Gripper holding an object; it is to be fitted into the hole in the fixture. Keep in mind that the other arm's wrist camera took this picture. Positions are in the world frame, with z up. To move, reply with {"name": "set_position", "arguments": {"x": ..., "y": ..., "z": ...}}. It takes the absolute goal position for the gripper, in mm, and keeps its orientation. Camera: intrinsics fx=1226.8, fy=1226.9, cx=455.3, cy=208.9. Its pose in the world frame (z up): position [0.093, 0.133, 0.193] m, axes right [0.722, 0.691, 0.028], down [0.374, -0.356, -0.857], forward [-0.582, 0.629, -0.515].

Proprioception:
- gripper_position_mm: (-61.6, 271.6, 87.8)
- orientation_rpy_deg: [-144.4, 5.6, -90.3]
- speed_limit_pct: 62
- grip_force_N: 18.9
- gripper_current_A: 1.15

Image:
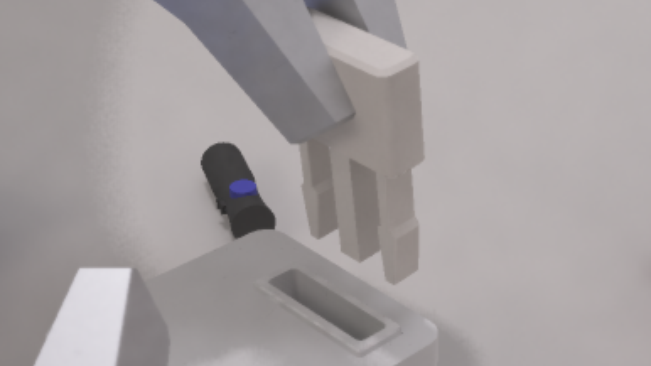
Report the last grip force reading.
18.9 N
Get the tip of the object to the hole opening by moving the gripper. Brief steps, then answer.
Now at (-61.6, 271.6, 87.8)
Move by (-1.0, -9.6, -8.7)
x: -61.6 - 1.0 = -62.6
y: 271.6 - 9.6 = 262.0
z: 87.8 - 8.7 = 79.1
So: {"name": "set_position", "arguments": {"x": -62.6, "y": 262.0, "z": 79.1}}
